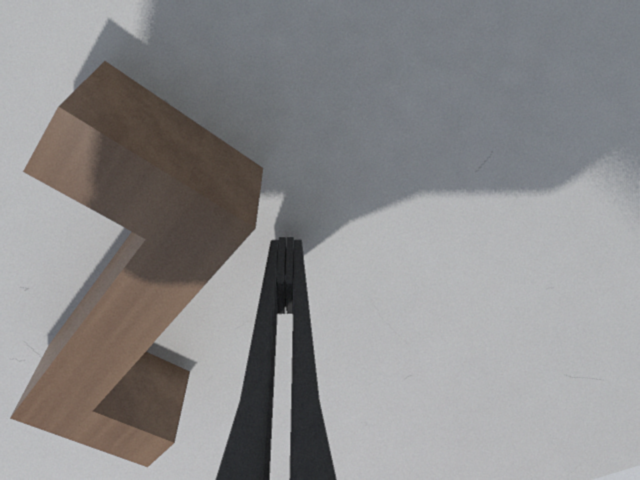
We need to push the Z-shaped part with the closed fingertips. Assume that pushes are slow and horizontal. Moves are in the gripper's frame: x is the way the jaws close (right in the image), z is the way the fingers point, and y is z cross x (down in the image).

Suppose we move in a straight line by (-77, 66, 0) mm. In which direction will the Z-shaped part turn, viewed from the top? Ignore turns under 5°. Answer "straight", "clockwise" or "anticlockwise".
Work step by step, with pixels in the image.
The push goes from (286, 252) to (74, 404).
In the image, it goes mostly left.
The center of mass is at (130, 299). Projected to the push's height, it's at (139, 276).
The push's line passes below the center of mass.
Pushing left, below the center of mass, turns it clockwise.
Answer: clockwise

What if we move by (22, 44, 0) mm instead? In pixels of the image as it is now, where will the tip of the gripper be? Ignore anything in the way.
(355, 356)
